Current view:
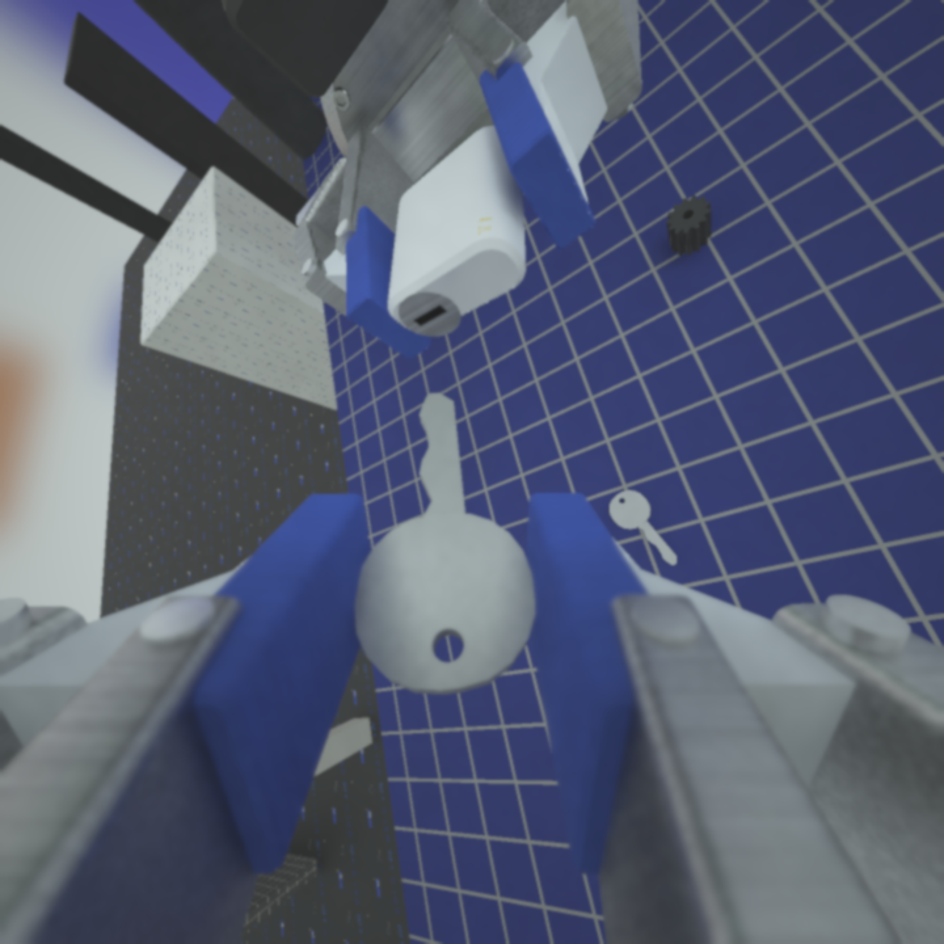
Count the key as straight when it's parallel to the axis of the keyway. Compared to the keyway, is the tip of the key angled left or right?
Left.
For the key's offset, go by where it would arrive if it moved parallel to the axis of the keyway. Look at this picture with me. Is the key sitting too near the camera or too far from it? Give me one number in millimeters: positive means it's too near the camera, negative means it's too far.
-1 mm
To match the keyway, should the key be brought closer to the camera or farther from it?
Closer
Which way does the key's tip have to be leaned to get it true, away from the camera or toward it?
Toward
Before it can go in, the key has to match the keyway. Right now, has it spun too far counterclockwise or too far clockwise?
clockwise
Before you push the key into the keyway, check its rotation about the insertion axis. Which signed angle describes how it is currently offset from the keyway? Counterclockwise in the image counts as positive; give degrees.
-36°
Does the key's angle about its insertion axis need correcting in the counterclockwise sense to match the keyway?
Yes.
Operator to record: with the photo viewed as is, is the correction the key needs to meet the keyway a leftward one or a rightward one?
Leftward
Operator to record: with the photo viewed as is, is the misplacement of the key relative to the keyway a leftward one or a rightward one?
Rightward
